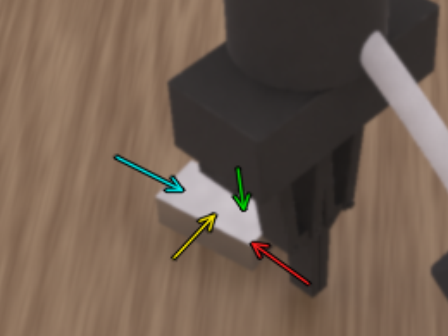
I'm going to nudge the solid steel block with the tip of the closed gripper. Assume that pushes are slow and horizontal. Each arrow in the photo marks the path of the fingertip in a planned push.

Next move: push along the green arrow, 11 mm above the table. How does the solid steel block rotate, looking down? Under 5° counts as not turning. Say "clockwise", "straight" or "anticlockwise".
clockwise
